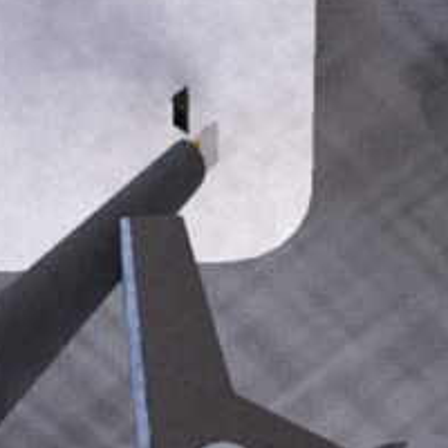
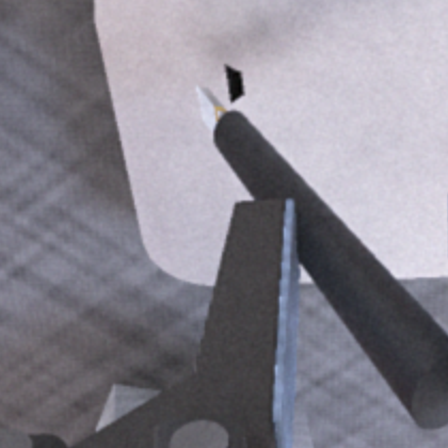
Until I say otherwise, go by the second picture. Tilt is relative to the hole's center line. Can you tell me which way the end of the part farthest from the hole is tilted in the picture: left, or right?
Right
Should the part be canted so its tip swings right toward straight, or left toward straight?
Right
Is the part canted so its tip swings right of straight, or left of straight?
Left
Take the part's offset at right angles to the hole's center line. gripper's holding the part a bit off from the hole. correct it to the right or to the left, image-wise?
to the right
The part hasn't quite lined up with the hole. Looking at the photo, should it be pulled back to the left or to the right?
It should be pulled back to the right.
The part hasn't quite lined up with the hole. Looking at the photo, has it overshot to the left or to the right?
It has overshot to the left.
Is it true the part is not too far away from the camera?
Yes
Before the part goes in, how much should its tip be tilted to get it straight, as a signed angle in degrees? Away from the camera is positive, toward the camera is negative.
-7°
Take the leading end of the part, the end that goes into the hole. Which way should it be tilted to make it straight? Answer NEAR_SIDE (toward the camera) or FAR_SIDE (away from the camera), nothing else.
NEAR_SIDE
